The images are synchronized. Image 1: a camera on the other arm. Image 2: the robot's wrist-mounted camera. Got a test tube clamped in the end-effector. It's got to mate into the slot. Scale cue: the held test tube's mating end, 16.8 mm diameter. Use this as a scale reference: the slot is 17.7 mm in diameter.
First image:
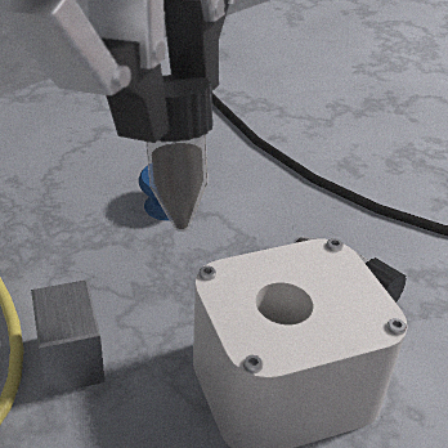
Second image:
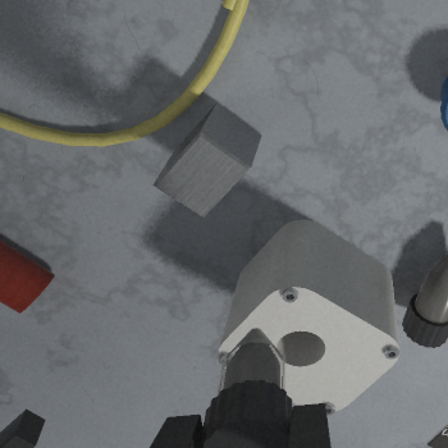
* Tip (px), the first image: (181, 228)
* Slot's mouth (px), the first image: (284, 303)
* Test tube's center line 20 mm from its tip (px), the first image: (177, 167)
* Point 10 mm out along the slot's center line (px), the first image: (287, 279)
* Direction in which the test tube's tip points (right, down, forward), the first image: [0.06, 0.90, 0.44]
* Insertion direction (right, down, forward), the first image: [0.00, 0.80, 0.60]
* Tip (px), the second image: (255, 334)
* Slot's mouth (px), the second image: (300, 349)
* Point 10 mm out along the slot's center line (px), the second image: (298, 371)
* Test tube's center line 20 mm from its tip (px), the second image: (252, 381)
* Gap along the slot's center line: 22.6 mm
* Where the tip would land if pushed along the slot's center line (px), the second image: (266, 282)
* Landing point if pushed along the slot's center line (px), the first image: (181, 282)
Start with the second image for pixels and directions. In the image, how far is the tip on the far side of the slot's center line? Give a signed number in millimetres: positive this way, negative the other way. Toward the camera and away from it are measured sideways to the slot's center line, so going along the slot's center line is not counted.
-29.3
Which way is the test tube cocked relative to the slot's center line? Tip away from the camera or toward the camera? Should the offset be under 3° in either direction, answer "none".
Away
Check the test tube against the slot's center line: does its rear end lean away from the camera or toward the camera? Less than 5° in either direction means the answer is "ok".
Toward
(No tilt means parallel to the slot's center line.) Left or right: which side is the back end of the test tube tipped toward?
Right
